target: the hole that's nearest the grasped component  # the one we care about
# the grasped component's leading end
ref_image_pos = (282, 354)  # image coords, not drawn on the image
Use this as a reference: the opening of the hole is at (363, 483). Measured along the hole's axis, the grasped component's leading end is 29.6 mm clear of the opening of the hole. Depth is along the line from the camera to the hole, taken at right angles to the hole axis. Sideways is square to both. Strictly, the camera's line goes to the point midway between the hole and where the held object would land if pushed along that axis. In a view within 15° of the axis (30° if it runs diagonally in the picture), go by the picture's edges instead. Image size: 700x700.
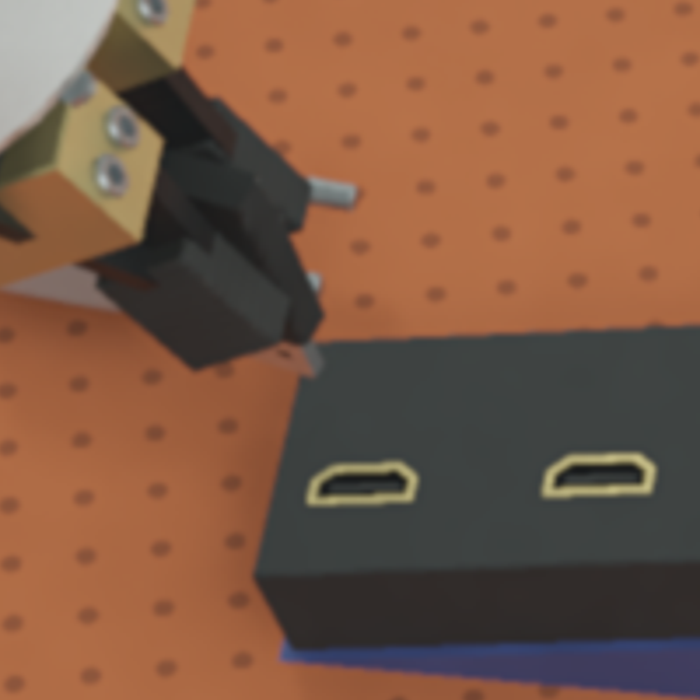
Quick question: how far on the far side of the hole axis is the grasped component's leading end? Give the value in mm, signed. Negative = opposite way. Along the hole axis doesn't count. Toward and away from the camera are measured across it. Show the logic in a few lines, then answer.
Tip at (282, 354), hole at (363, 483)
Gap along the axis ≈ 29.6 mm
Pushed straight in, it lands at (346, 482)
Its miss has a component of 8.6 px away from the camera
Scale that way ≈ 4.92 px/mm
Offset = 8.6 / 4.92 = 1.7 mm
Answer: +1.7
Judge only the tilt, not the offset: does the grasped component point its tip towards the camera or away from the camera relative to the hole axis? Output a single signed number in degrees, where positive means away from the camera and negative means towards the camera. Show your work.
If it were straight, the grasped component would be seen about 45° from end-on
It's seen about 42° from end-on
Its tail end leans 45 - 42 = 3° towards the camera, so its tip points away from the camera
Answer: +3
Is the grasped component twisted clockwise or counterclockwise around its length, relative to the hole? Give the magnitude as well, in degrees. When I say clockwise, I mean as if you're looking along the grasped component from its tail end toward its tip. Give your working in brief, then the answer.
Across its tip, its midline runs from (274, 366) to (289, 342)
Matched to the hole, that would run from (279, 367) to (284, 342)
So it's rolled about 20° clockwise
Answer: 20° clockwise
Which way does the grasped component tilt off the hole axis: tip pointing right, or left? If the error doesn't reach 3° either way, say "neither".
neither
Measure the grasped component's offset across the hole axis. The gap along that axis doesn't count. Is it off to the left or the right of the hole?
left
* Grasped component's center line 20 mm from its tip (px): (240, 267)
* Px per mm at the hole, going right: 6.7
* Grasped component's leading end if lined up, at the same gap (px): (299, 355)
